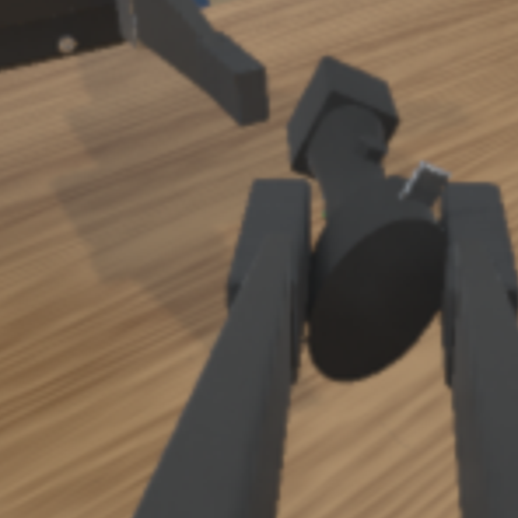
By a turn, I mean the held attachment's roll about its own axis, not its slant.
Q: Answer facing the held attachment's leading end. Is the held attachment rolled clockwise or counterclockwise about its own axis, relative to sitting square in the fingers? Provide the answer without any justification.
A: Counterclockwise
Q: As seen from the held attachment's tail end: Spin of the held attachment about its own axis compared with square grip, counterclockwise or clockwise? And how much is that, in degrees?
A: Clockwise, 26°
